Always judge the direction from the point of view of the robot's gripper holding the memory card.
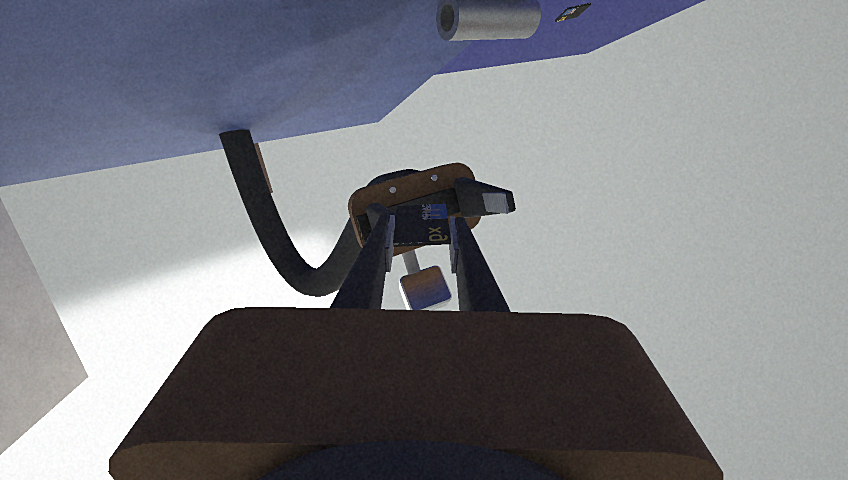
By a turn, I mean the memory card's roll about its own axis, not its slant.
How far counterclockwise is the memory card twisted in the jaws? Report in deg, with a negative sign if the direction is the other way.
4
